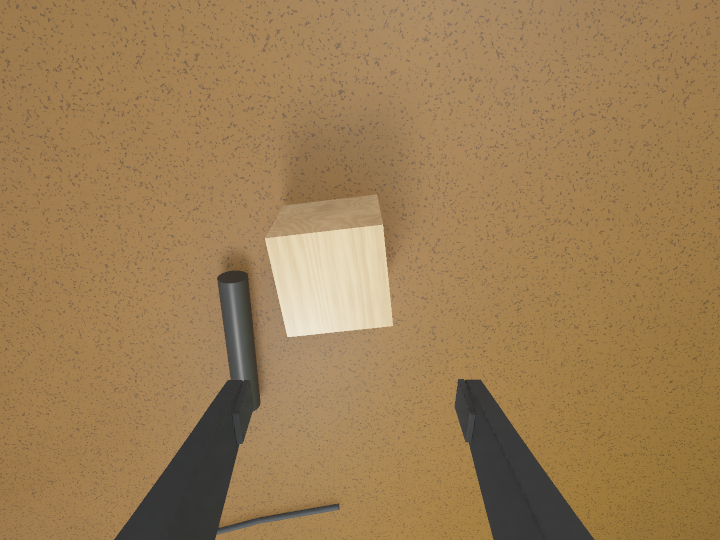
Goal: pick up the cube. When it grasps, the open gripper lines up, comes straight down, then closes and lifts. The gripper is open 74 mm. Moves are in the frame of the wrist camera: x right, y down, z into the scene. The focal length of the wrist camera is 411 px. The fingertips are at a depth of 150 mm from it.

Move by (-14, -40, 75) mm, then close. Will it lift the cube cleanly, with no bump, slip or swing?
Yes.

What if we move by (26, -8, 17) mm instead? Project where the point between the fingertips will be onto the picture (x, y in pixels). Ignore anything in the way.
(419, 361)

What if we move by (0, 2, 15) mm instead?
(355, 387)

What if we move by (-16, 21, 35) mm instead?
(320, 415)

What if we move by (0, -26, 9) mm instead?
(354, 319)

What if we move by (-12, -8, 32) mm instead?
(327, 353)

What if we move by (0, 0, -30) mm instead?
(353, 423)

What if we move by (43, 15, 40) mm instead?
(449, 398)

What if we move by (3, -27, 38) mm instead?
(362, 308)
